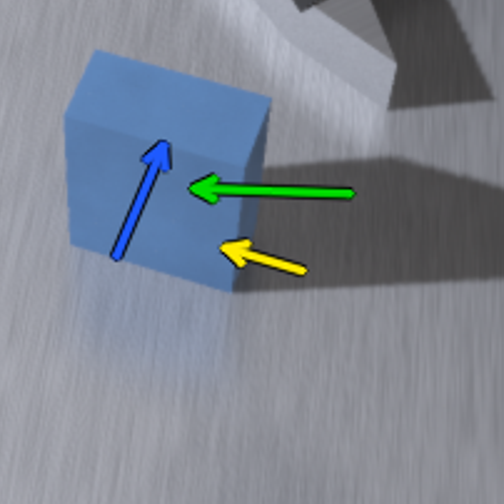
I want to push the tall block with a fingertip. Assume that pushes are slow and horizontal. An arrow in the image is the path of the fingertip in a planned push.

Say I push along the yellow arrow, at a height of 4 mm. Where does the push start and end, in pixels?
From (302, 270) to (225, 247)

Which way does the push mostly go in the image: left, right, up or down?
left

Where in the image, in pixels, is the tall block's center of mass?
(165, 175)

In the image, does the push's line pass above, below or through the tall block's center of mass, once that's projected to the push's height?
Through it

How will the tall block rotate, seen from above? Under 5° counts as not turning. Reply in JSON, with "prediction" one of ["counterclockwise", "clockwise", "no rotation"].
{"prediction": "no rotation"}
